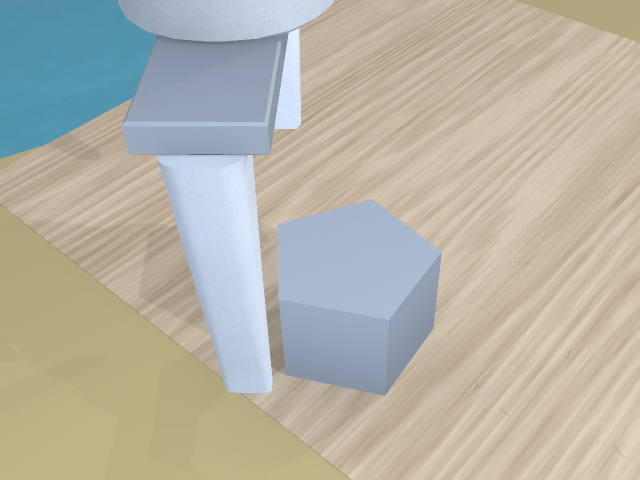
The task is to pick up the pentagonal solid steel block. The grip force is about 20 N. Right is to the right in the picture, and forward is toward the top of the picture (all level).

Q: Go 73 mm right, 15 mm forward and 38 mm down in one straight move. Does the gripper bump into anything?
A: No.
